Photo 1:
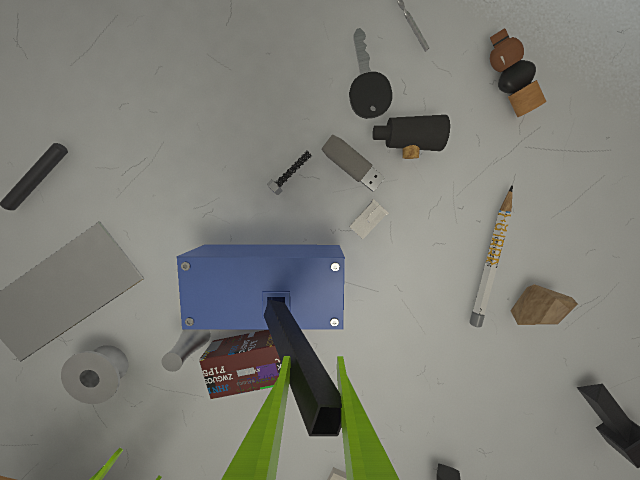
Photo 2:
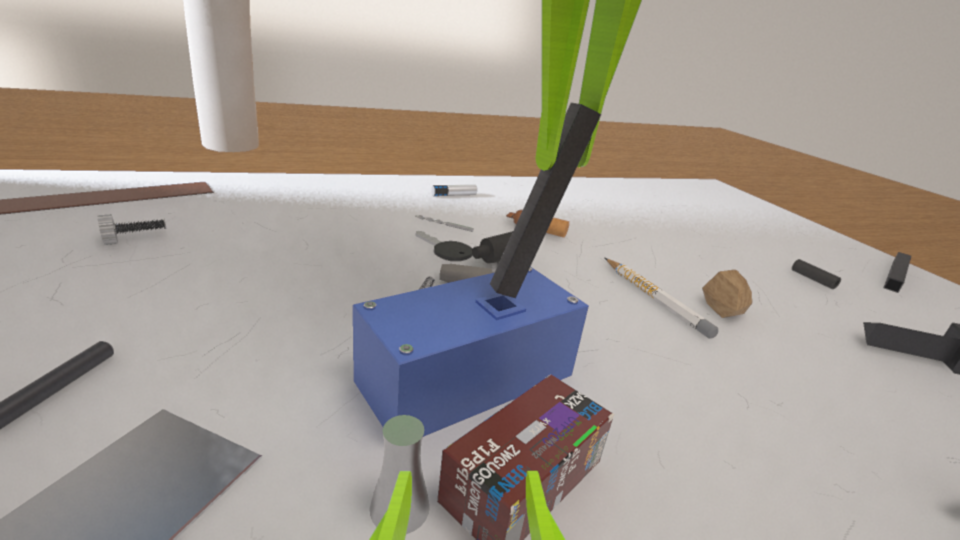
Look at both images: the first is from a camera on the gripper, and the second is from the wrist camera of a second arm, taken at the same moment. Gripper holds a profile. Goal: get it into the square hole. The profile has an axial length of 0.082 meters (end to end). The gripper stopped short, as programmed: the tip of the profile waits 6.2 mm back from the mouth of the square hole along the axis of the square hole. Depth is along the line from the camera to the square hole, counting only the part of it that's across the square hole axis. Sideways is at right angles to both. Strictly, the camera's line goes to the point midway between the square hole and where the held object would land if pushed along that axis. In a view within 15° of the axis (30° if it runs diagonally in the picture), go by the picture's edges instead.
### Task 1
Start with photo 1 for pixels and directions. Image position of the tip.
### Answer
(274,309)

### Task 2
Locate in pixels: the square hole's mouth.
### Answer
(276,305)

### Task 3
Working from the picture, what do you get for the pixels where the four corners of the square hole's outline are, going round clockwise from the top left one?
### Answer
(266,297), (284,297), (285,314), (267,314)

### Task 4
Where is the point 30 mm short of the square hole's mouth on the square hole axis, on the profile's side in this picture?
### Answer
(266,329)

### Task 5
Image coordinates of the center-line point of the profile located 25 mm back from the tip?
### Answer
(284,330)

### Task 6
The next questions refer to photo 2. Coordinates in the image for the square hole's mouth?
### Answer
(500,303)

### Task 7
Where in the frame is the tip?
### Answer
(502,291)

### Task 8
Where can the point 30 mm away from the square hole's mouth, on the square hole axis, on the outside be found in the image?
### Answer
(510,241)

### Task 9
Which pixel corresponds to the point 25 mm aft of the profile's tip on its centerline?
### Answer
(526,239)

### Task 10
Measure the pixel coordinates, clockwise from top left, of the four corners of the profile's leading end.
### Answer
(489,283), (508,289), (516,298), (496,293)

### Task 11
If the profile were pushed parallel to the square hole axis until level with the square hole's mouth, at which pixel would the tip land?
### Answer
(500,303)

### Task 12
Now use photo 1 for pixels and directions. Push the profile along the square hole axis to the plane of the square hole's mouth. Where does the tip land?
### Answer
(276,305)

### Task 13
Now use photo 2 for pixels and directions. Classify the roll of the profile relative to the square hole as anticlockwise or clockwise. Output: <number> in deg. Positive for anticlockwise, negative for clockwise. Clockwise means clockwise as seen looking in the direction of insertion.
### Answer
-19.1

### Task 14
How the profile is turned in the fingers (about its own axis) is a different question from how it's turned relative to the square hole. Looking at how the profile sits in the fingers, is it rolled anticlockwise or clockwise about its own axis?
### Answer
clockwise

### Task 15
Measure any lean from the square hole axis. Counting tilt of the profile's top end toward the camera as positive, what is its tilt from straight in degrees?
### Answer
-12.3°

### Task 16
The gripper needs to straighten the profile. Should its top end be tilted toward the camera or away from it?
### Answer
toward

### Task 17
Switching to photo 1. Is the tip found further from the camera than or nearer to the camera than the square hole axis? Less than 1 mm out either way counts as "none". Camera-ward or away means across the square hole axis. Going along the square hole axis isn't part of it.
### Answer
none

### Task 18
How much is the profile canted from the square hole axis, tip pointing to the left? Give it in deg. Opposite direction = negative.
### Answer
18.7

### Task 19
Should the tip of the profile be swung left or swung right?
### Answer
It should be swung right.
